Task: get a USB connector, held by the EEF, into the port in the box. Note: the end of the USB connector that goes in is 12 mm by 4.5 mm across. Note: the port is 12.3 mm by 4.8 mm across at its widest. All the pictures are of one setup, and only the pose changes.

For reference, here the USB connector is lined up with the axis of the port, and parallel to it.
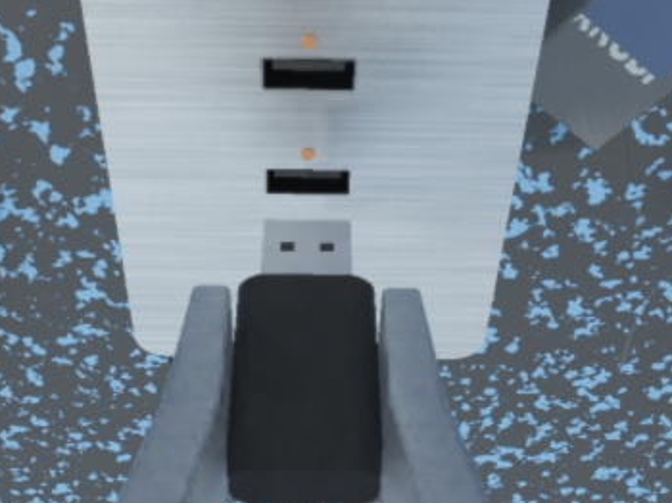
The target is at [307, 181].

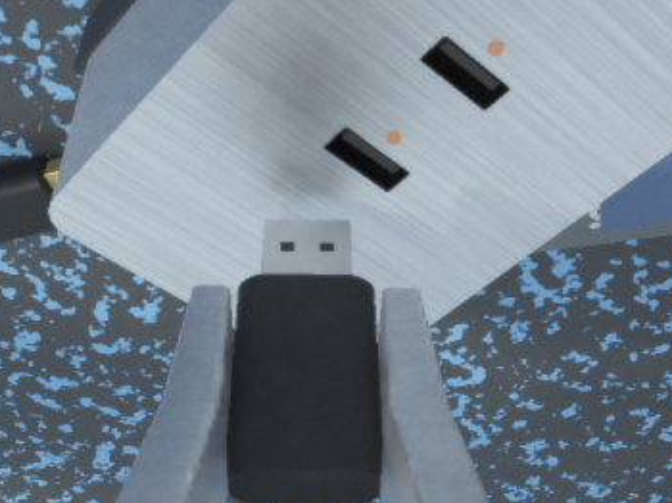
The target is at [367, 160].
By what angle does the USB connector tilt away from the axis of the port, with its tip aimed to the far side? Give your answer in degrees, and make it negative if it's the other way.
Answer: 0.0

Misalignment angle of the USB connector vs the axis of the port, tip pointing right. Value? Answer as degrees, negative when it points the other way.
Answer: 0.0

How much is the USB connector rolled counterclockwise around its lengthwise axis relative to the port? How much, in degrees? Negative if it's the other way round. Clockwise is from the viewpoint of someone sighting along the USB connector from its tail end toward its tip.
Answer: 39.9

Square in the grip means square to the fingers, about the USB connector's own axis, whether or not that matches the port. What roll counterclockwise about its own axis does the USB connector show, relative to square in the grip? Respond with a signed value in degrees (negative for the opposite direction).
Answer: 0.0

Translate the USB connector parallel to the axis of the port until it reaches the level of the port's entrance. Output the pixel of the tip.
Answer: [307, 206]

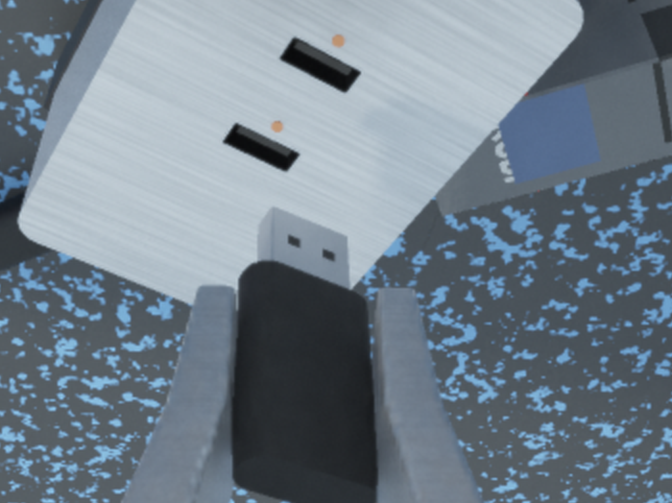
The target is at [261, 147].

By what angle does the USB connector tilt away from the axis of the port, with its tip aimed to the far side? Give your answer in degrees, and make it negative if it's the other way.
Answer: -0.5

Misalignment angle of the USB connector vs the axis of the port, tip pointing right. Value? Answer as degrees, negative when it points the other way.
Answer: -0.8

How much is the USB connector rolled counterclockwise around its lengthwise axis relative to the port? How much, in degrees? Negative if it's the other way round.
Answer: 1.9

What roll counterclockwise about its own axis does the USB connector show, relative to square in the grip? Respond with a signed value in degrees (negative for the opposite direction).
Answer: -28.6

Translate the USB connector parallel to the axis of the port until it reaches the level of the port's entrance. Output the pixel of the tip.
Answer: [303, 104]

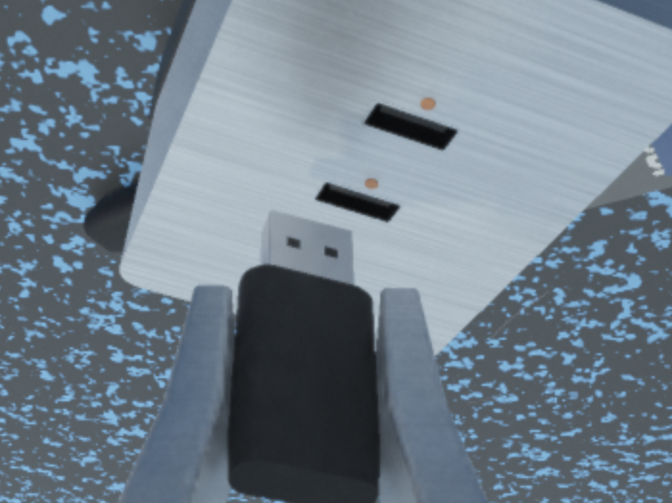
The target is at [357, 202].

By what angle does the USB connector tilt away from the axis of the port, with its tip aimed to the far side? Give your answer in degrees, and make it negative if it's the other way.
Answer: 11.3

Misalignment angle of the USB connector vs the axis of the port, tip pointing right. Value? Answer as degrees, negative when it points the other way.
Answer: -4.1

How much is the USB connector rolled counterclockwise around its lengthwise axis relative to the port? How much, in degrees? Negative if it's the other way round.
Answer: 2.5

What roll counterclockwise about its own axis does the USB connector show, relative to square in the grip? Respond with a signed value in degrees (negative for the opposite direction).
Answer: -18.3

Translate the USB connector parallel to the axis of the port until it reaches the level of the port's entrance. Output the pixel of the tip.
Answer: [313, 171]

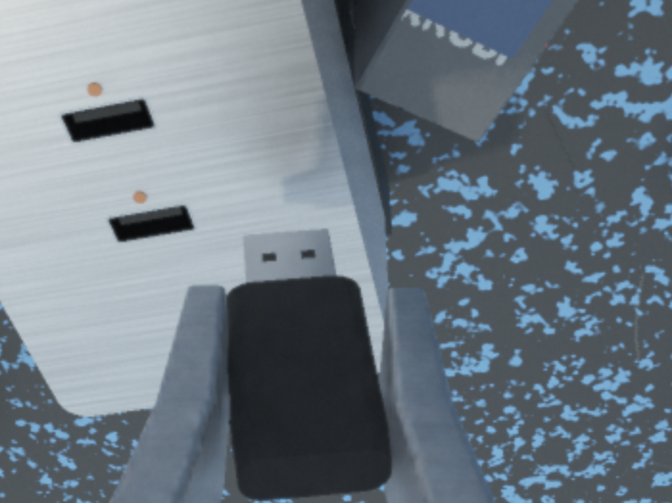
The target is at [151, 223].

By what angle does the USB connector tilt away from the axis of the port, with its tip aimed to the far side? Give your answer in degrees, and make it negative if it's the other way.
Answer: 3.2

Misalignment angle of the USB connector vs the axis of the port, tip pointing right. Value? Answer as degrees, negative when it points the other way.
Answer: -6.0

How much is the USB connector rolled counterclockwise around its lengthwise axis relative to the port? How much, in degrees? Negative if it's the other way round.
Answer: -11.4

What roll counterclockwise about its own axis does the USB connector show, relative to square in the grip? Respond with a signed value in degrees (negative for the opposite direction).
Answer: 2.4

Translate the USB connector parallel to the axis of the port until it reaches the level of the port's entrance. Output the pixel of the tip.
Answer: [288, 202]

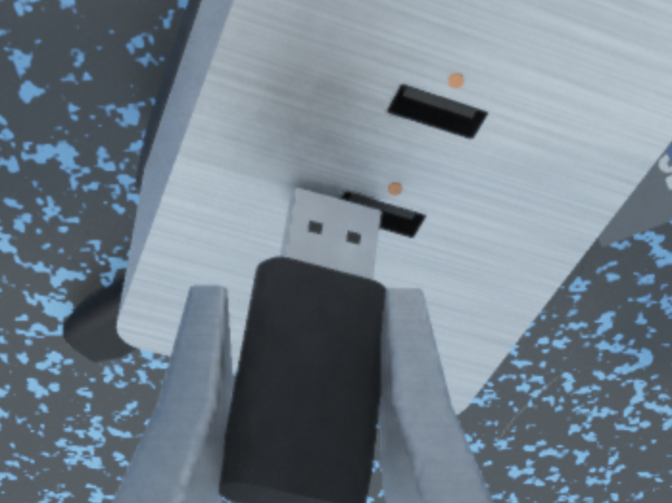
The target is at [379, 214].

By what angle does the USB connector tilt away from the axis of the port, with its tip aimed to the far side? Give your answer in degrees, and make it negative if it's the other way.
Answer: -12.6

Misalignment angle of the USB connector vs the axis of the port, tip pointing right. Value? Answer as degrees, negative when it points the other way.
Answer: 7.9

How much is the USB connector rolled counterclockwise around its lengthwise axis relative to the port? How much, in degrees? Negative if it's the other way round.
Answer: 4.2

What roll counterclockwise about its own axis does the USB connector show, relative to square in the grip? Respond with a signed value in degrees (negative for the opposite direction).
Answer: -14.9

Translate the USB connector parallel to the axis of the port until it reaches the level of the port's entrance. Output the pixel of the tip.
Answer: [334, 202]

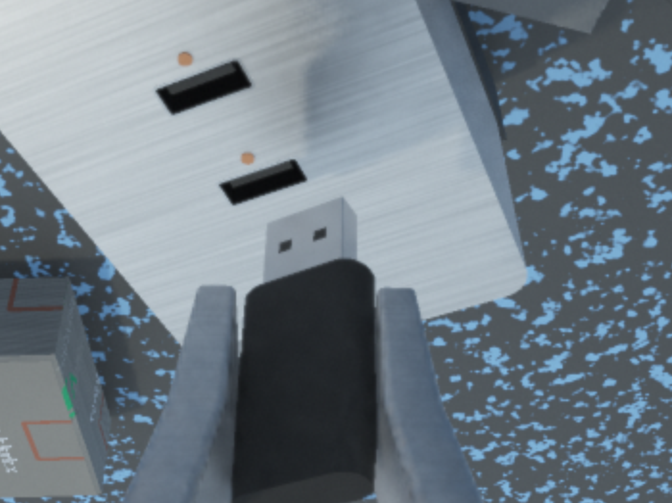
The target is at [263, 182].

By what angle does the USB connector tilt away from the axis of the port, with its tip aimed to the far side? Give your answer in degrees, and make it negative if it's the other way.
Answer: -3.4

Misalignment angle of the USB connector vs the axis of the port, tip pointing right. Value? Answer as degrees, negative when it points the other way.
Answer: 2.3

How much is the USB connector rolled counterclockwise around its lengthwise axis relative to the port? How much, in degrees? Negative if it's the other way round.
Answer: 5.5

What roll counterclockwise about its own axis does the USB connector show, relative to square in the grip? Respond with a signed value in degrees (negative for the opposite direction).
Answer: 29.5

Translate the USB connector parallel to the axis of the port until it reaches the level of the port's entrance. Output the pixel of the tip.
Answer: [310, 170]

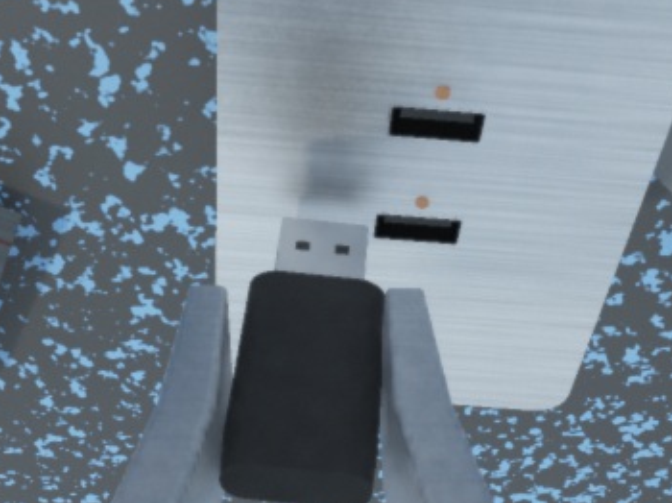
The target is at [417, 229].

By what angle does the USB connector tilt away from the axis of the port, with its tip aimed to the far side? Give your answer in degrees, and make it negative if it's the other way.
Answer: 0.3

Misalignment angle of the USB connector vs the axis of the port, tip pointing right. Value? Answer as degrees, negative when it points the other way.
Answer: 2.4

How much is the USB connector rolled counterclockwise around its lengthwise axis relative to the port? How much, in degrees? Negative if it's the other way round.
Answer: 0.2

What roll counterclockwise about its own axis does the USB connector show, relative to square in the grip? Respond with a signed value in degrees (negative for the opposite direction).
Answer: -2.9

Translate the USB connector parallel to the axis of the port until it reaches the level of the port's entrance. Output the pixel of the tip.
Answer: [325, 211]
